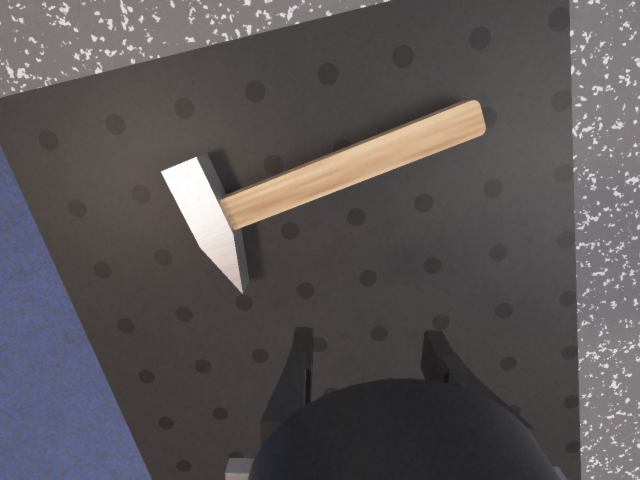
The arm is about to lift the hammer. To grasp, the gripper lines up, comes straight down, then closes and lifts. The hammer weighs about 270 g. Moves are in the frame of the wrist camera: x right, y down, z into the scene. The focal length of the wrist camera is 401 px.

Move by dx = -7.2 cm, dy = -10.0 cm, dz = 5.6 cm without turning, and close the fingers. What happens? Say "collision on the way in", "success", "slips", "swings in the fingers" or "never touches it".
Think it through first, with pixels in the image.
Open fingertips: (192, 150) and (276, 152)
Their height above the table: 0.3 cm
Way in: a finger hits the hammer at (169, 170).
Answer: collision on the way in

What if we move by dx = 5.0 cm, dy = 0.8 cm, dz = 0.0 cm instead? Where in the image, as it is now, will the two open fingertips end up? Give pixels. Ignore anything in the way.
(423, 363) and (532, 366)

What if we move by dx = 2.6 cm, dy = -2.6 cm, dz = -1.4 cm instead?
(375, 293) and (493, 296)

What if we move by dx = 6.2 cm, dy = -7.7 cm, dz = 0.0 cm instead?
(450, 176) and (559, 178)
